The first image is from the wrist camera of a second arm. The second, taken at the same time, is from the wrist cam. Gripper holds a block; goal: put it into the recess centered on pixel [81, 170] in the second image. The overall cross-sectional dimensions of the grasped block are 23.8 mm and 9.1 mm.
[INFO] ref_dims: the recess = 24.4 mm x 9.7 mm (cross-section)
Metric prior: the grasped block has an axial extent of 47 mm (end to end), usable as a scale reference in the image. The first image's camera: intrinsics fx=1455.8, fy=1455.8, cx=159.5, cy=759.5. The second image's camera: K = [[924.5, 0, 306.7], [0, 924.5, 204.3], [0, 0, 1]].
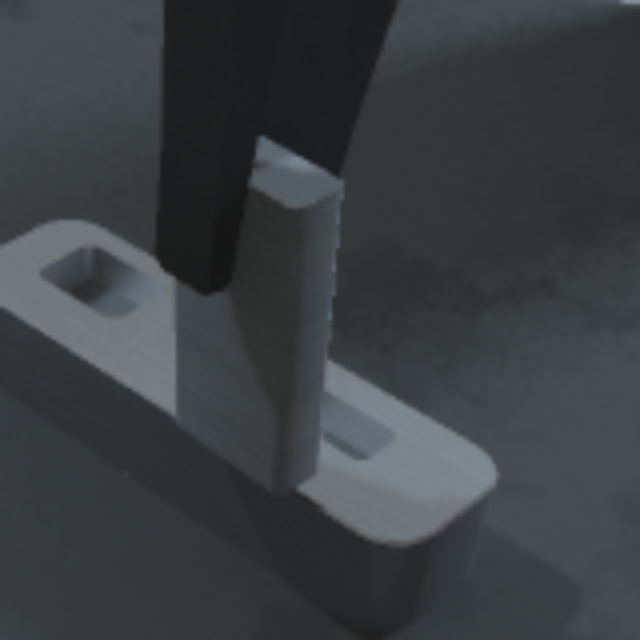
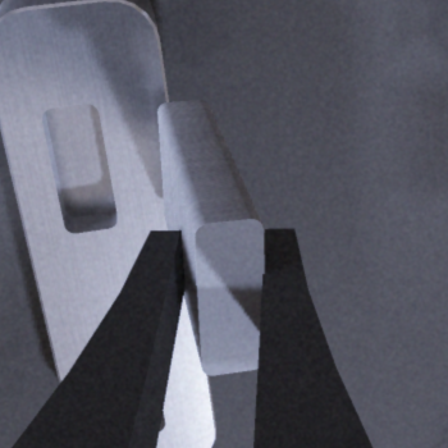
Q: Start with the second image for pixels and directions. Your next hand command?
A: Tilt the block's rear end 3 degrees left, pivoting on its leading end. Twist it 4 degrees counterclockwise, as seen from its rear end. Move the block 18.6 mm left and 1.4 mm to the far side. Then guide it straight in.
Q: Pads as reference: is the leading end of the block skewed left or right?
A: Left
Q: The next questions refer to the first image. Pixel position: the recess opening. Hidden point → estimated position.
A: [322, 413]
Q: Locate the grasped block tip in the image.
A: [246, 445]
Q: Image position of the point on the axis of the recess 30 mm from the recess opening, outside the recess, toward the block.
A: [345, 245]
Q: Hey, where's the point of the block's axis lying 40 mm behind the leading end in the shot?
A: [253, 206]
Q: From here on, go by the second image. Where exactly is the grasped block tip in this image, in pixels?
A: [187, 164]
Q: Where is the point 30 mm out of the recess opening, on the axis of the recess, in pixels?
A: [77, 247]
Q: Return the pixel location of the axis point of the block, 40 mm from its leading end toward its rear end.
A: [223, 276]
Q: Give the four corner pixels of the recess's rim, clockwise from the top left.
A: [39, 110], [97, 102], [119, 227], [66, 235]
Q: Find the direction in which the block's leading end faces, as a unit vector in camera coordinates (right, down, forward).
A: [-0.24, -0.43, 0.87]
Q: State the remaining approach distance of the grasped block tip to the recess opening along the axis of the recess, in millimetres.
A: 4.2 mm
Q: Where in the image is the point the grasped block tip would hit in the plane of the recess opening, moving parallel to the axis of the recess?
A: [185, 155]
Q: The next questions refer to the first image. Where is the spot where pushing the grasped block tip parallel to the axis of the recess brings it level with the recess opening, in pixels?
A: [244, 467]
